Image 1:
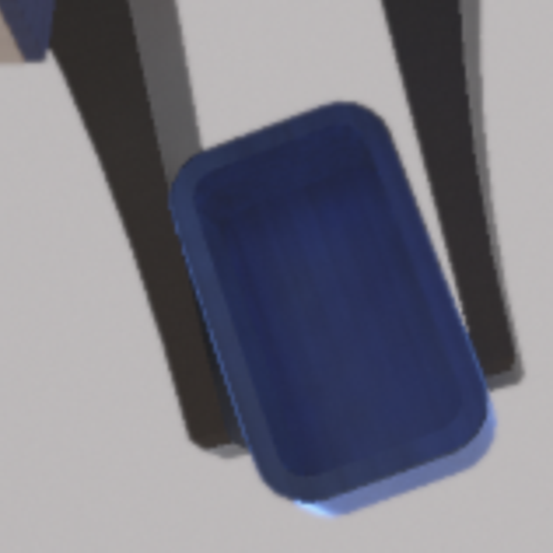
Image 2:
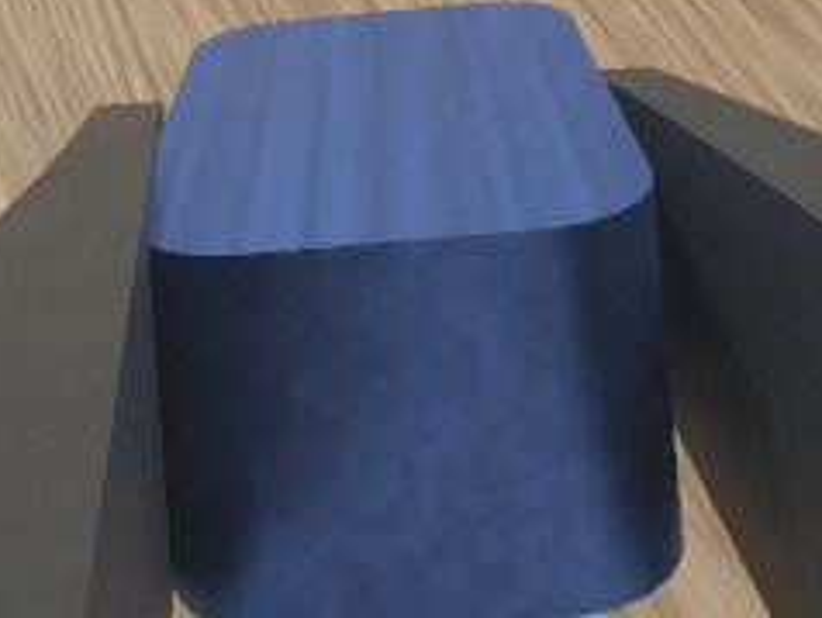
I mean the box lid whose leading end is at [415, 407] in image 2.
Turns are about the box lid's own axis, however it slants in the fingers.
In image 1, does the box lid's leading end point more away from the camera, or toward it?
Toward
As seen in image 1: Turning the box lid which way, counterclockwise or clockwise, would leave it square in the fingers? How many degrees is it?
Clockwise, 6°
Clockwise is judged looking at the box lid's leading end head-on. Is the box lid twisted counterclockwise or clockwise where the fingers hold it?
Counterclockwise
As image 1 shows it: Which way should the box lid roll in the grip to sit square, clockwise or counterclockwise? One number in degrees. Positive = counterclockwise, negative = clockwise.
-6
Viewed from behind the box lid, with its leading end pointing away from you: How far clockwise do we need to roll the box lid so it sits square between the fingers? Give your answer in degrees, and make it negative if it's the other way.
-6
